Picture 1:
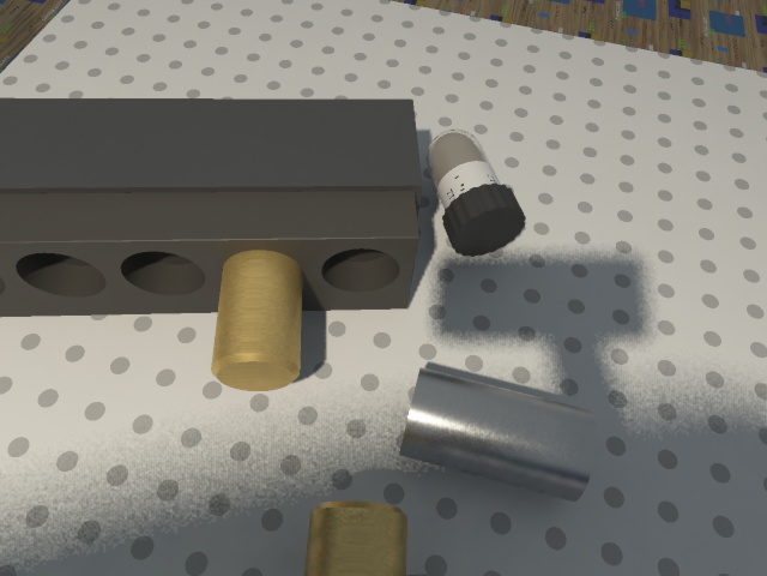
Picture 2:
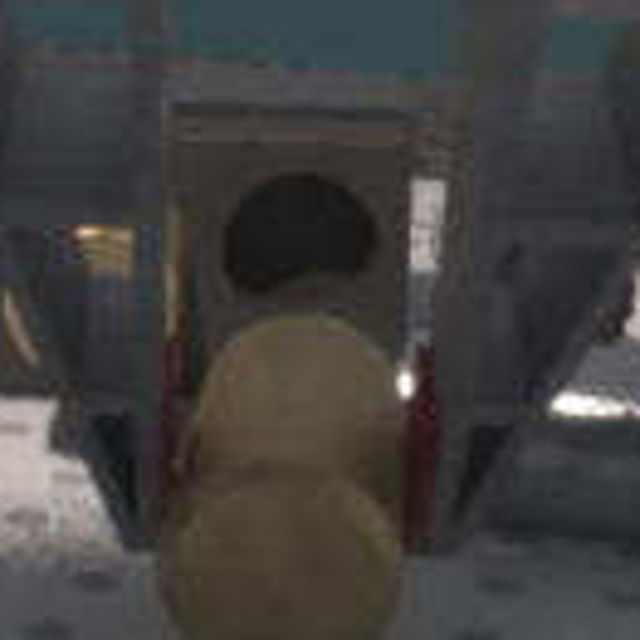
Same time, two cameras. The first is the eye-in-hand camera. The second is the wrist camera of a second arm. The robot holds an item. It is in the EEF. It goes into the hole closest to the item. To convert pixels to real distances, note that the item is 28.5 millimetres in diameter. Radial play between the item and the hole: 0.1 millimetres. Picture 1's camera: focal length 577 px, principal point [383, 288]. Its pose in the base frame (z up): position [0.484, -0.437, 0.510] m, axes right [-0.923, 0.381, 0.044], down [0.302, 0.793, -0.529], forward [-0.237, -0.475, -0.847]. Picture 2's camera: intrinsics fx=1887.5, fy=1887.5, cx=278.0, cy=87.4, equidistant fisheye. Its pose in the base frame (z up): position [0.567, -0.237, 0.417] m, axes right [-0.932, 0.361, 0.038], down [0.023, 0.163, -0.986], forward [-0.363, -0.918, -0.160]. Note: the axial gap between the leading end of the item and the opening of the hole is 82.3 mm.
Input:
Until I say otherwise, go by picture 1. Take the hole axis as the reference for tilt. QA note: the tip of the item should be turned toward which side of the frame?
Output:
Left

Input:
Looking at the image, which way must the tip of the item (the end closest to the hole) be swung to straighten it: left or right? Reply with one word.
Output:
left

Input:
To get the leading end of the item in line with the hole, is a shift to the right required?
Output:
yes

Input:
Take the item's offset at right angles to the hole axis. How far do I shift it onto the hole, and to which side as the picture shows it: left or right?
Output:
3 mm to the right

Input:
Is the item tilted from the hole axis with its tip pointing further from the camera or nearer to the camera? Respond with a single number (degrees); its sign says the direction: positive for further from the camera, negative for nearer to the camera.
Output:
-3

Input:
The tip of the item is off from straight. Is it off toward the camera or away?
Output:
toward
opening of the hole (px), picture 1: [360, 271]
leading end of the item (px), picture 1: [359, 508]
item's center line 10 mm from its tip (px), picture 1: [357, 545]
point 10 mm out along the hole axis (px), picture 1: [361, 294]
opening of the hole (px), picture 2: [300, 250]
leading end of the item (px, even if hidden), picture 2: [303, 405]
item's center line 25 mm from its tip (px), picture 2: [293, 476]
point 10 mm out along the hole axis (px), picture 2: [302, 263]
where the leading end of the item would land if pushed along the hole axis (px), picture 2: [285, 259]
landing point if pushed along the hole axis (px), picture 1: [353, 274]
